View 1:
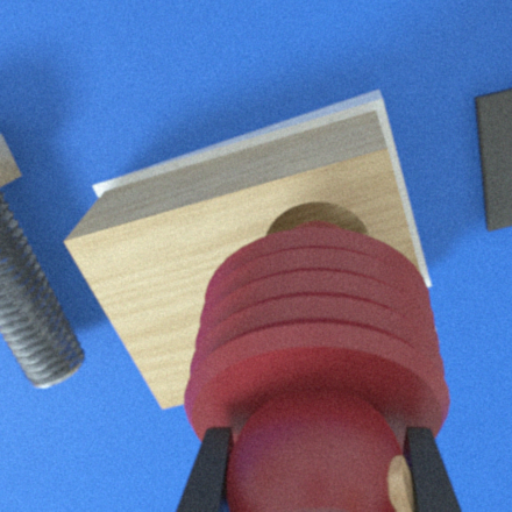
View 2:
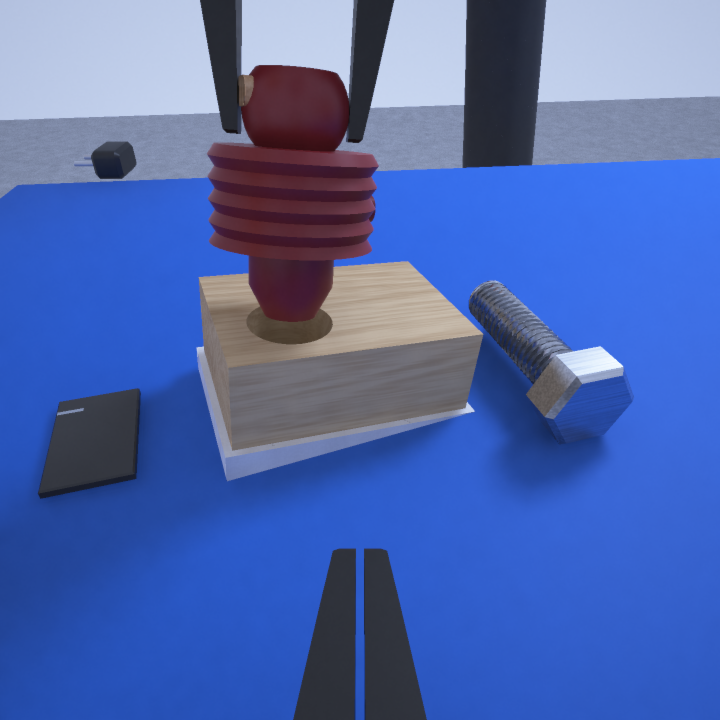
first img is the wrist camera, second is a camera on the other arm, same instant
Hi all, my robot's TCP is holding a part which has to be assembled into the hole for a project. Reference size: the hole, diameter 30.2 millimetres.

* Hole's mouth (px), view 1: (317, 251)
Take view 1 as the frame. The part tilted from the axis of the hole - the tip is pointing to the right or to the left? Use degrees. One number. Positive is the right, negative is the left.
0
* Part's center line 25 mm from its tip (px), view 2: (292, 239)
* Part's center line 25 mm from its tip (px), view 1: (317, 317)
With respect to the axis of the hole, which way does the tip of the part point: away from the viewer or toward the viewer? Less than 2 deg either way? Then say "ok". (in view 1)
Toward
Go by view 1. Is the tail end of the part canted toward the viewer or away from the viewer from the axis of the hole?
Away
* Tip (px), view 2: (289, 313)
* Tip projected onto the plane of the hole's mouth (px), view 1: (317, 235)
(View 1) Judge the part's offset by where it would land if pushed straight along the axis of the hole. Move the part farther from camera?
Yes
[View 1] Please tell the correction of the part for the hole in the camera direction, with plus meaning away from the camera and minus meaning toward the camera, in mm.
+5 mm
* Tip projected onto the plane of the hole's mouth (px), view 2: (289, 328)
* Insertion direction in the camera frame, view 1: [0.00, -0.47, 0.88]
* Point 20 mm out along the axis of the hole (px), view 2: (291, 269)
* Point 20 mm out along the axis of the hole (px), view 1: (317, 291)
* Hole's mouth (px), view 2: (289, 321)
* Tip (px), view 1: (317, 246)
